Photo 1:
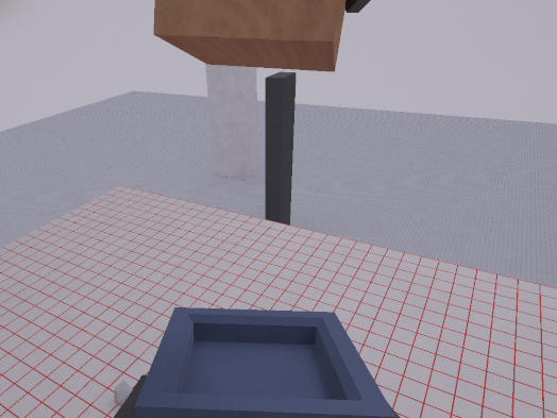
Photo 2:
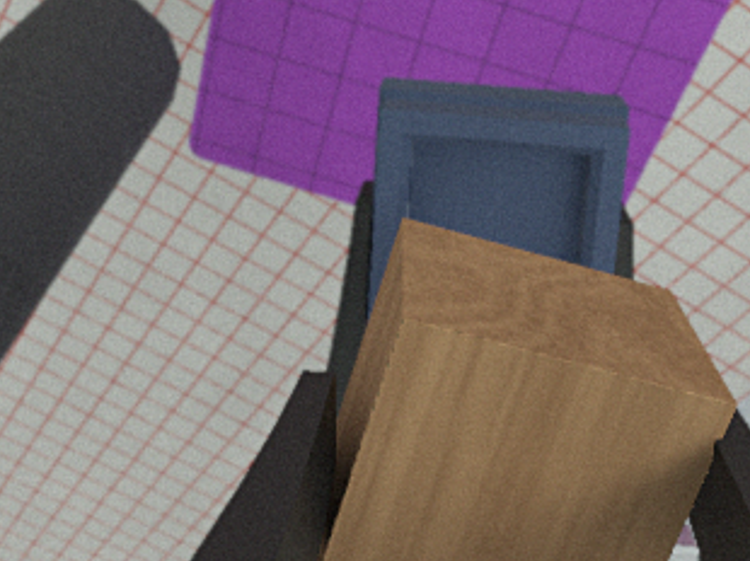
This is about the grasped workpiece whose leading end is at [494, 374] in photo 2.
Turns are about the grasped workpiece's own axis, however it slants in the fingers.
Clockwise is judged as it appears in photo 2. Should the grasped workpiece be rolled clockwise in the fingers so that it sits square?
No
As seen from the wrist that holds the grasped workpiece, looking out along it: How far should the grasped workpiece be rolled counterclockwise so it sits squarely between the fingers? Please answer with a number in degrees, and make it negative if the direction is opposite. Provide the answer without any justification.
16
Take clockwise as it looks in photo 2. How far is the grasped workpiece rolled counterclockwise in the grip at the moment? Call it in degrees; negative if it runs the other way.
-16
